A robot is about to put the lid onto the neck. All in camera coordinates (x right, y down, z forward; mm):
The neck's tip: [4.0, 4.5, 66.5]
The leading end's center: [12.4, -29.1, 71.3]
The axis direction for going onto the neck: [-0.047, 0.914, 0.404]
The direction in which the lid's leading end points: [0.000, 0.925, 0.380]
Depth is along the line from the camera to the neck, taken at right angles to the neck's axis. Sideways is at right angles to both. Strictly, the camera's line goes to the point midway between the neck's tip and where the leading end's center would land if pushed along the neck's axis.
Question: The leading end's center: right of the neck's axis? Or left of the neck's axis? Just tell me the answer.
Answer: right
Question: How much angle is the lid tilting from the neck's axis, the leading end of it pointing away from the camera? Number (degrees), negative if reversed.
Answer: -1
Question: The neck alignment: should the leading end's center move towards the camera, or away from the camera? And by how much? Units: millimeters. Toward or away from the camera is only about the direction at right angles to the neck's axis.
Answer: 19 mm towards
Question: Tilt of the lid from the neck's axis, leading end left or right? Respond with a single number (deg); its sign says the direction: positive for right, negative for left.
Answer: 3
